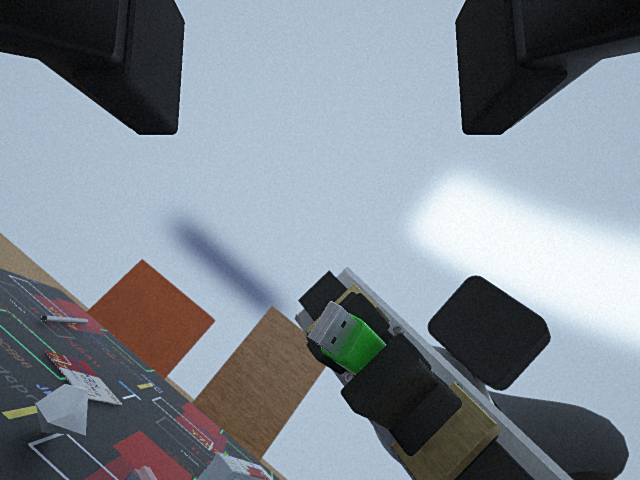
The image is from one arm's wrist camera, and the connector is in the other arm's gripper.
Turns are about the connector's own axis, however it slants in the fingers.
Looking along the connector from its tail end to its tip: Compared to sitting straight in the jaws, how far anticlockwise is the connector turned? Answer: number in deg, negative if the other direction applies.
-16.5

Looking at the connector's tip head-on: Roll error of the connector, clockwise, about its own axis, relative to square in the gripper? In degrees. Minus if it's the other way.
-16.5

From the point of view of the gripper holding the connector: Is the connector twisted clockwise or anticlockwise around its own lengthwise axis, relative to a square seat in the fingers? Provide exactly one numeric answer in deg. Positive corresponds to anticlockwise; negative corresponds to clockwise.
-16.5

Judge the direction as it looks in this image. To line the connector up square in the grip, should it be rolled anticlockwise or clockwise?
Clockwise
